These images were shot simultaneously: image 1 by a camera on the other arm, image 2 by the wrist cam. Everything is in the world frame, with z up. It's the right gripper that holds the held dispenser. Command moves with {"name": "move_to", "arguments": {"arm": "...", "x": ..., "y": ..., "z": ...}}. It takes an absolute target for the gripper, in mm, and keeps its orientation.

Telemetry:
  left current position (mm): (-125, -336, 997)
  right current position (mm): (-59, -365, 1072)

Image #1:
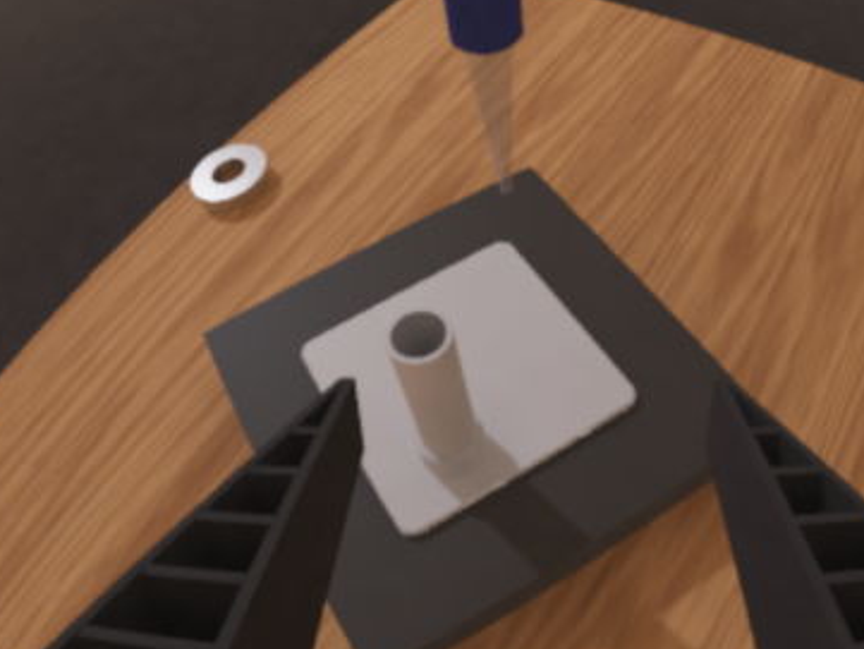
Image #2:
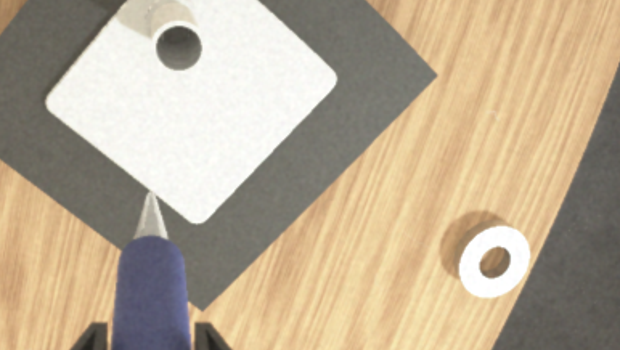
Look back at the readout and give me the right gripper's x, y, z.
(-59, -365, 1072)
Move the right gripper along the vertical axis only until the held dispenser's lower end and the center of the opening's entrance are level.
{"name": "move_to", "arguments": {"arm": "right", "x": -59, "y": -365, "z": 1065}}
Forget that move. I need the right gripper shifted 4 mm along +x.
{"name": "move_to", "arguments": {"arm": "right", "x": -55, "y": -365, "z": 1072}}
